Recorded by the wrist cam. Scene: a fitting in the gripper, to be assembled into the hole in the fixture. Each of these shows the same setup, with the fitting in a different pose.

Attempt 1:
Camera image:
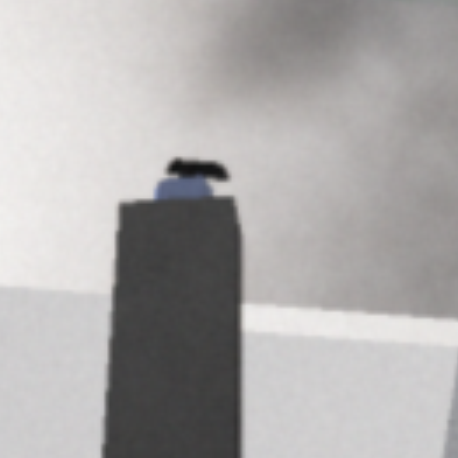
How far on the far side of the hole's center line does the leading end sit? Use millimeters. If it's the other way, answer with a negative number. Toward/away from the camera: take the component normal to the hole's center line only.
-5.7
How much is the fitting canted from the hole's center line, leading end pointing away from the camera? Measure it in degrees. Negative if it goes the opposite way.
-4
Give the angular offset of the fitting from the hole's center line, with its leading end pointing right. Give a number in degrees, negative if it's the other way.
-3
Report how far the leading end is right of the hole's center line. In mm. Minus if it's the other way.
-1.8
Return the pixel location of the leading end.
[182, 183]
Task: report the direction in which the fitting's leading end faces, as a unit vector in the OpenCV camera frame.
[-0.07, -0.88, 0.46]

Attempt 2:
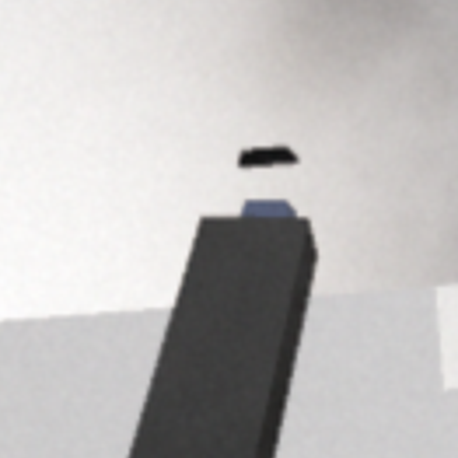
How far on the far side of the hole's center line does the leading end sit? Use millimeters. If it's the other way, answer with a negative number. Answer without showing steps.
-2.9
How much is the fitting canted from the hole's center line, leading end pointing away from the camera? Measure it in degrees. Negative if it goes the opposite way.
-6
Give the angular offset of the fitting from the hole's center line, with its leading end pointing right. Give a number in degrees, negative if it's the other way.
6
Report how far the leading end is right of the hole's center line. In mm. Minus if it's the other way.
0.9
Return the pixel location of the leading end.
[268, 205]
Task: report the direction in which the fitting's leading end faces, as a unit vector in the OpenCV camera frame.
[0.12, -0.84, 0.53]

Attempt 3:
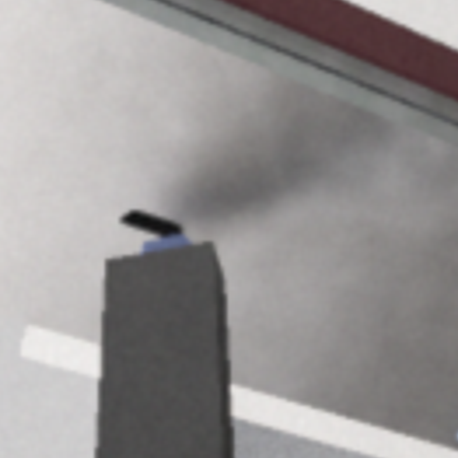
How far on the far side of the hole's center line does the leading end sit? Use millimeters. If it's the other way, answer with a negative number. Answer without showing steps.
0.6
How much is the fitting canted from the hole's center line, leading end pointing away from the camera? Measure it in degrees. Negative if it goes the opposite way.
6
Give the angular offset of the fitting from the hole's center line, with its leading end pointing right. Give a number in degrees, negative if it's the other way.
-6
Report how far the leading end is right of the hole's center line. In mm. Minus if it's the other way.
2.1
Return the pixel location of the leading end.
[166, 243]
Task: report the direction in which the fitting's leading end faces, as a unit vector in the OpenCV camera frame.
[-0.14, -0.77, 0.63]

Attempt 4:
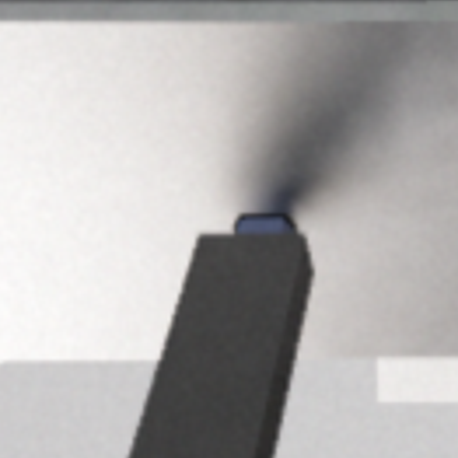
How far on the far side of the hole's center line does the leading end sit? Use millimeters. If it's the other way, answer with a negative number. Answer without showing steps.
-0.1
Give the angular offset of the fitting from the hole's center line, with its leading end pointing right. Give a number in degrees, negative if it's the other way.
6
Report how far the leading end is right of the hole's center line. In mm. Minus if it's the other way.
0.0
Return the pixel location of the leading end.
[264, 225]
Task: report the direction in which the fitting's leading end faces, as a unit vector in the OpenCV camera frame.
[0.10, -0.80, 0.59]

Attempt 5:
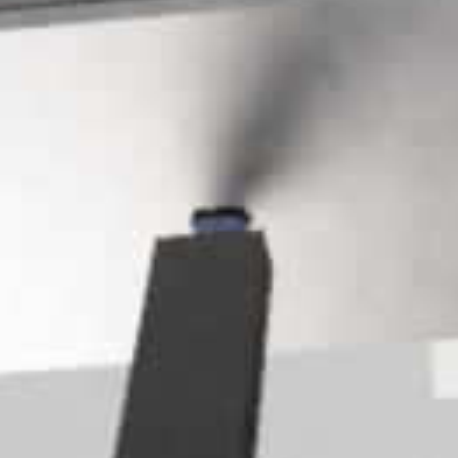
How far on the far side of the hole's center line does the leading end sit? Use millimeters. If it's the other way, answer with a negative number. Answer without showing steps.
0.0
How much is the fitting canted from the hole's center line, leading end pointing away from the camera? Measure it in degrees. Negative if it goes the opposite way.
0
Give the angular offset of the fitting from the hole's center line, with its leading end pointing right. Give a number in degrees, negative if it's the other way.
0
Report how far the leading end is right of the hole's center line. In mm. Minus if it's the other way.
0.0
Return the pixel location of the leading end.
[219, 224]
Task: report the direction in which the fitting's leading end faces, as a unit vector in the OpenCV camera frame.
[-0.01, -0.81, 0.59]

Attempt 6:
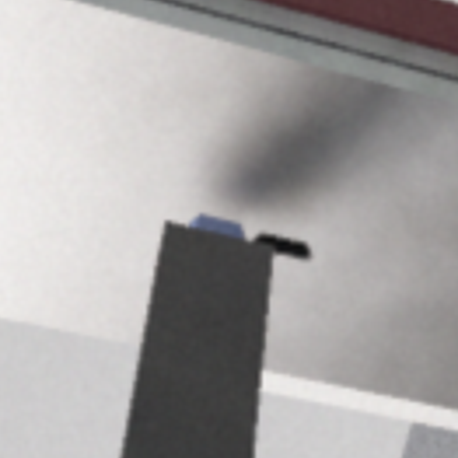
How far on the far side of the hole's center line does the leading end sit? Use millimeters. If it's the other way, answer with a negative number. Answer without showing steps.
-4.0
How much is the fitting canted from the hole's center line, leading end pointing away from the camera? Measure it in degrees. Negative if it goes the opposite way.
1
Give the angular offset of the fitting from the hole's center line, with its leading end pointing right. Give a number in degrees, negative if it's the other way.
-2
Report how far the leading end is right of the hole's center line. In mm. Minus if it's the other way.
-9.1
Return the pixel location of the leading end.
[219, 224]
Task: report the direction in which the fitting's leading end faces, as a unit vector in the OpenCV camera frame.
[-0.01, -0.81, 0.59]

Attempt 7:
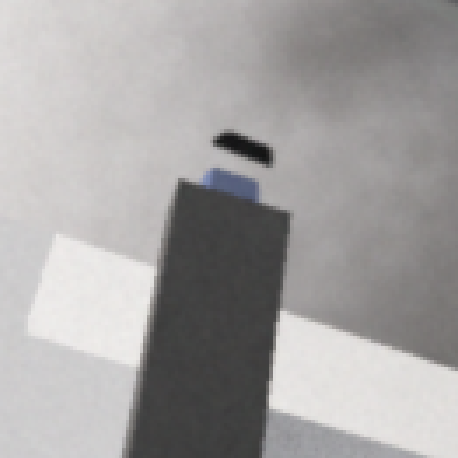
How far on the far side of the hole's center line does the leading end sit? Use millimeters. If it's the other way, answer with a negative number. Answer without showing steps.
-4.5
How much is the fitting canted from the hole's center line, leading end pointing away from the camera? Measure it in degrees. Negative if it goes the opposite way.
-10
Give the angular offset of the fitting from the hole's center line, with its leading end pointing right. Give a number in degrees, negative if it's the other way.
1
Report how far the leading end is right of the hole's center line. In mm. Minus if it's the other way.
-1.1
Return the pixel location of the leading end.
[234, 178]
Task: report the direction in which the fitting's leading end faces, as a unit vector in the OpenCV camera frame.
[0.04, -0.89, 0.45]

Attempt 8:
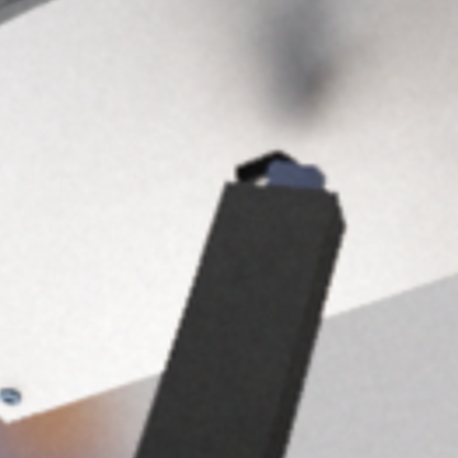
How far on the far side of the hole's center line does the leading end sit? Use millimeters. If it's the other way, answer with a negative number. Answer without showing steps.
-3.1
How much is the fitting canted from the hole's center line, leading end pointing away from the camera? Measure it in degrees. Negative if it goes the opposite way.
-14
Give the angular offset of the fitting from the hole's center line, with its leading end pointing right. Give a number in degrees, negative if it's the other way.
9
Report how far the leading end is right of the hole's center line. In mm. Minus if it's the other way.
4.4
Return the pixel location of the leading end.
[297, 168]
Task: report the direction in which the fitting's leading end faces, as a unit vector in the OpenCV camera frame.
[0.20, -0.90, 0.39]
